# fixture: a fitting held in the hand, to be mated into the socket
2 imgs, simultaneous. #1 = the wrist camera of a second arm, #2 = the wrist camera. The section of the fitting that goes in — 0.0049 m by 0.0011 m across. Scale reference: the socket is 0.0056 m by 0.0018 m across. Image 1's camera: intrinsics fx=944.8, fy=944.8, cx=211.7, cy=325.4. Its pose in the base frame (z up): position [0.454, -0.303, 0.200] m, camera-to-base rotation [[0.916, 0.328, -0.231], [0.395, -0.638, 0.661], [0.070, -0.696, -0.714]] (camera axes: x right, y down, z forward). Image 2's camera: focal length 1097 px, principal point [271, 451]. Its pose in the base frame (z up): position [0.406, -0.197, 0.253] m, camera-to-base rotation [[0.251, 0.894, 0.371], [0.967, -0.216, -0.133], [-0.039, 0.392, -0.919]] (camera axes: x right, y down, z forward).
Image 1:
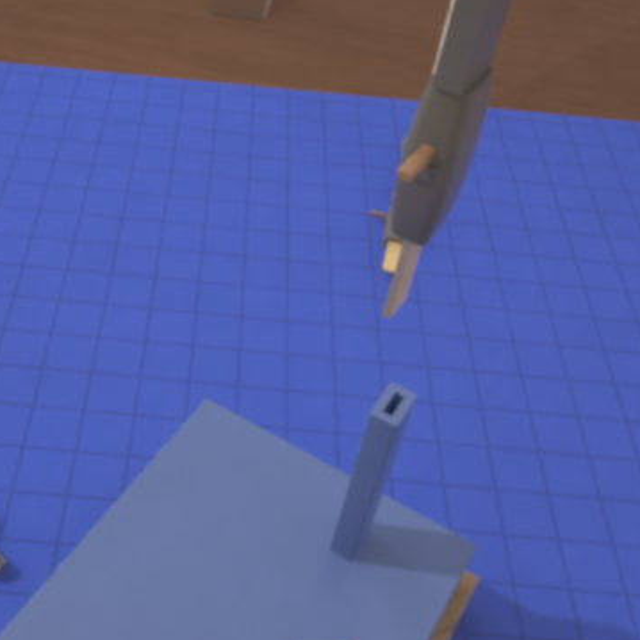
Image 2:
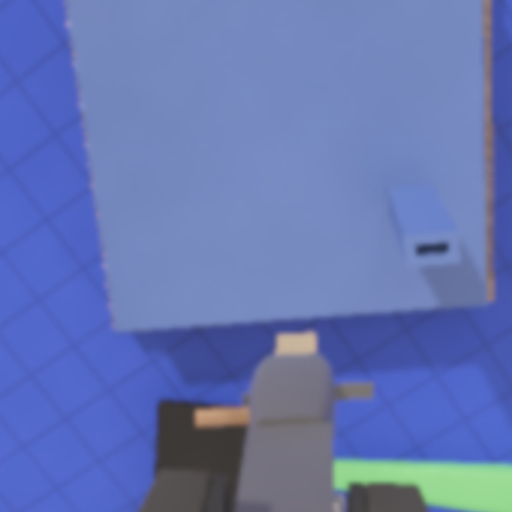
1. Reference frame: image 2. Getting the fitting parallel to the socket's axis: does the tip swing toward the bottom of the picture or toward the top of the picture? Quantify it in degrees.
0°

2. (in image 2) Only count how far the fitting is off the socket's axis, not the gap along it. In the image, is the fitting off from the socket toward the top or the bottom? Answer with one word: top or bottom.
bottom

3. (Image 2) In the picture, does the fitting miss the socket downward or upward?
It misses downward in the picture.
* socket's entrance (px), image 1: [393, 403]
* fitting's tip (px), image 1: [394, 307]
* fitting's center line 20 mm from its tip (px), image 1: [429, 185]
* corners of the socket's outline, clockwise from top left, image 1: [395, 391], [405, 396], [391, 416], [382, 411]
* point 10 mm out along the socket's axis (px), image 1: [406, 366]
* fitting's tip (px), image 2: [296, 337]
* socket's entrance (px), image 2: [432, 249]
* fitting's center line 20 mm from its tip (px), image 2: [293, 390]
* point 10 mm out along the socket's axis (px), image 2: [438, 263]
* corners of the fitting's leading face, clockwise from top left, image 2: [277, 334], [315, 332], [315, 341], [278, 343]
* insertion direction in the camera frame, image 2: [0.04, -0.39, 0.92]
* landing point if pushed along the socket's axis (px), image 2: [301, 263]
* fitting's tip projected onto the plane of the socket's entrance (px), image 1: [341, 488]
